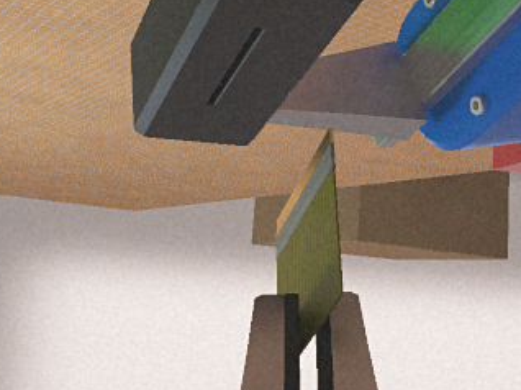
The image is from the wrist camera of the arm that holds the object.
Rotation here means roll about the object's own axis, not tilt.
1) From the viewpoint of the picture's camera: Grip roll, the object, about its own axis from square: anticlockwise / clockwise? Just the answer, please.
clockwise
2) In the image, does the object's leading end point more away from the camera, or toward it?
away
